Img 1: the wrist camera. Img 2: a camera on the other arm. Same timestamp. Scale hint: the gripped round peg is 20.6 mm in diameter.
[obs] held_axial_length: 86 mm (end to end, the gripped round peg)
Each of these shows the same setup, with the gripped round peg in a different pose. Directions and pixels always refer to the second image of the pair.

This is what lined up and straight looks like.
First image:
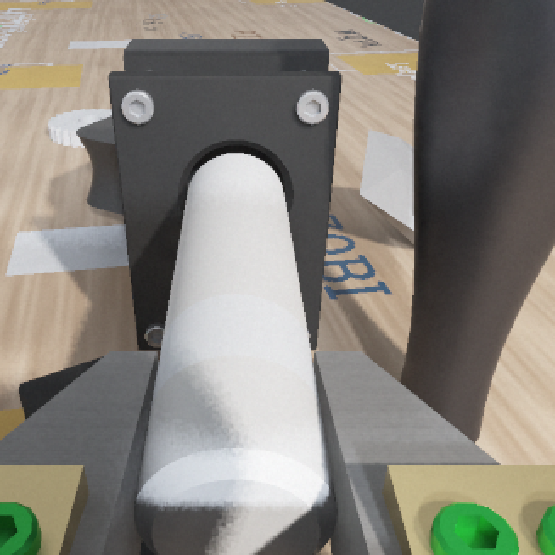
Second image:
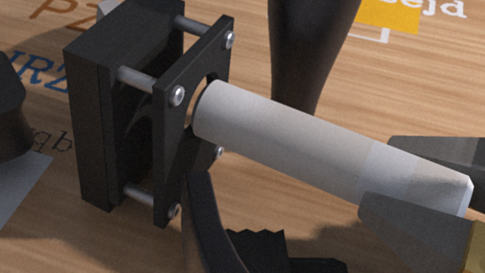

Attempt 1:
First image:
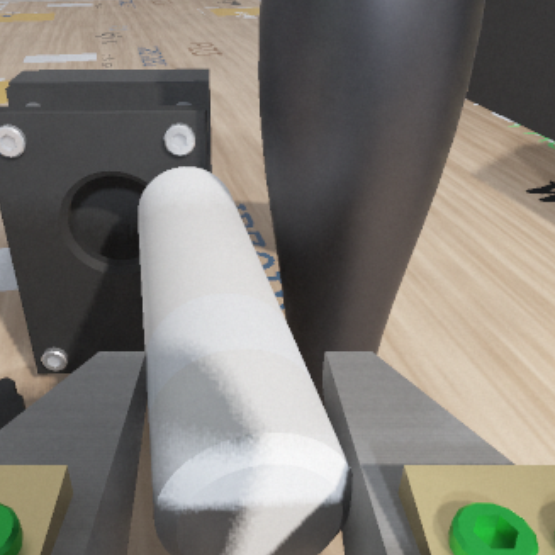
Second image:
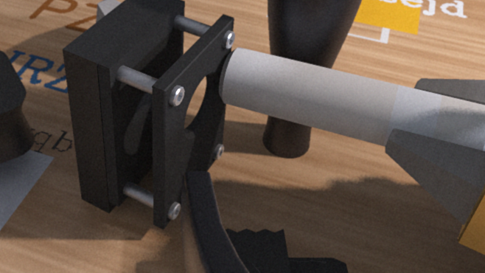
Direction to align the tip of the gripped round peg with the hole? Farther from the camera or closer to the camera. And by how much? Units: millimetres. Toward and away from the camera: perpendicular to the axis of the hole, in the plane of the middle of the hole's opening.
Closer, 9 mm
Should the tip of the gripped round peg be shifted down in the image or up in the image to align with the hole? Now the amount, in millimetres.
Down, 13 mm
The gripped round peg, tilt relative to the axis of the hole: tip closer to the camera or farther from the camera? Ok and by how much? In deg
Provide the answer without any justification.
Closer, 4 degrees
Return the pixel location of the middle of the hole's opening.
x=202, y=105
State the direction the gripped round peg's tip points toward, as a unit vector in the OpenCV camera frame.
[-0.92, -0.24, 0.32]

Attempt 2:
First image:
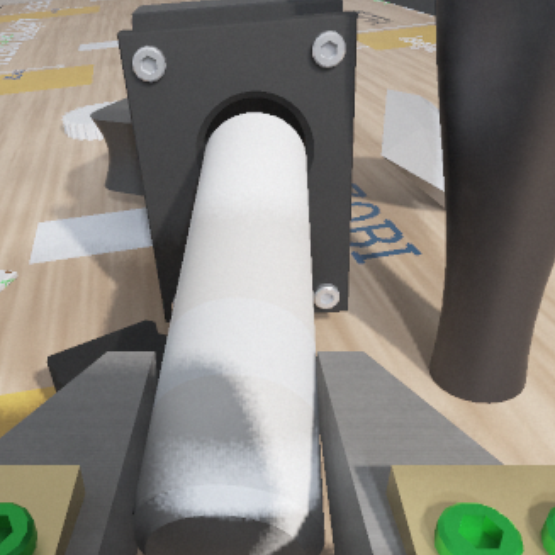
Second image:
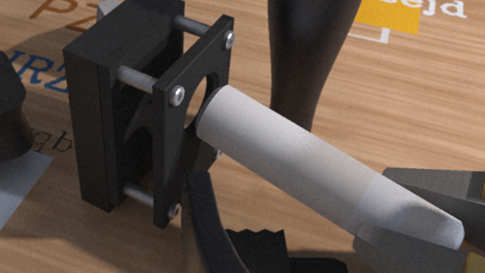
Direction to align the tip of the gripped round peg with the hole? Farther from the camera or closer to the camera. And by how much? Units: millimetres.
0 mm
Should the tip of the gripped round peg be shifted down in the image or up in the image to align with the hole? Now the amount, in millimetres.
0 mm
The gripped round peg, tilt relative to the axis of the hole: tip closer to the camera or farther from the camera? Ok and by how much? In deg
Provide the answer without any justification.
Closer, 3 degrees
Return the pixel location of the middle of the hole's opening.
x=202, y=105
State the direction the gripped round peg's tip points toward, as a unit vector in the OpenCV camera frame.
[-0.81, -0.48, 0.33]
